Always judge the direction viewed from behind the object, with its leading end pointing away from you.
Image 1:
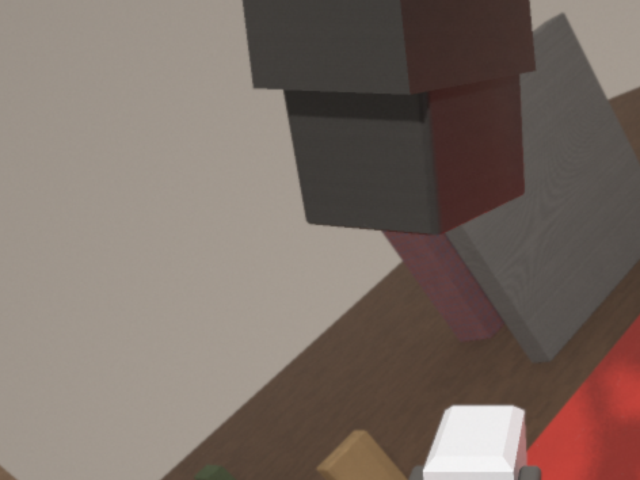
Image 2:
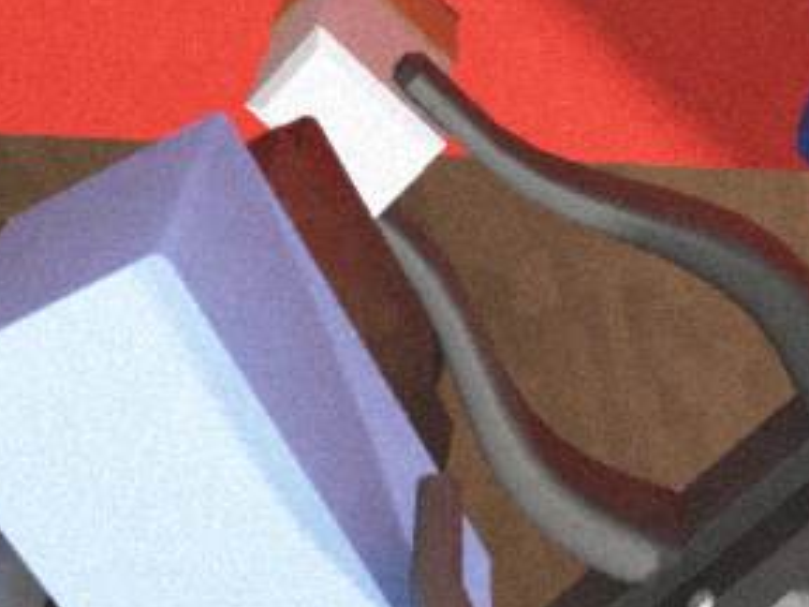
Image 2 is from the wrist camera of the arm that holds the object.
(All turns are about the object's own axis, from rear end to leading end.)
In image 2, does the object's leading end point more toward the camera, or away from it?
away

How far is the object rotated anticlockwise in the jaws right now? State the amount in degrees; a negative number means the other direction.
27
